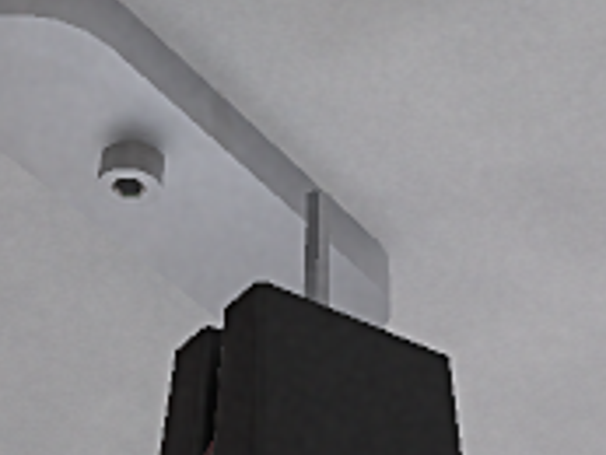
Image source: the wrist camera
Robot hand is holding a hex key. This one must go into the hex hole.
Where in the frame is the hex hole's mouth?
(128, 188)

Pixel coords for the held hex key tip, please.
(318, 196)

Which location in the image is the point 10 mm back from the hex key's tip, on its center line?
(316, 278)

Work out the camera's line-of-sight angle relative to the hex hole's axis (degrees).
58°

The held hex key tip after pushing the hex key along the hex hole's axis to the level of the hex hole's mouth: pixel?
(318, 182)

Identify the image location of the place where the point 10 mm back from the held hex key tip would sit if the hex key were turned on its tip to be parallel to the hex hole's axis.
(317, 280)

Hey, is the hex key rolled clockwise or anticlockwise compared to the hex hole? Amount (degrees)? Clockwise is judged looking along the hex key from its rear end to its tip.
Unclear from this view: somewhere between 7° anticlockwise and 61° anticlockwise. A closer look or another angle would help.

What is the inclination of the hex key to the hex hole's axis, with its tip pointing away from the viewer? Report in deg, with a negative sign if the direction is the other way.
+2

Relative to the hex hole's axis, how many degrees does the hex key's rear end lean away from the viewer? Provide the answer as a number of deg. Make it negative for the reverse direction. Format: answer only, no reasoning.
-2

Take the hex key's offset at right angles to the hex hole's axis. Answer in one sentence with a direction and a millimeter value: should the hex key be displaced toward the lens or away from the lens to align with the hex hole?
It should be displaced 4.1 mm away from the lens.

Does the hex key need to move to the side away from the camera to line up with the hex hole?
Yes

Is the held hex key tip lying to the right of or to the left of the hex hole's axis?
right

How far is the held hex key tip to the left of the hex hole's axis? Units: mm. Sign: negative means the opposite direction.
-22.0
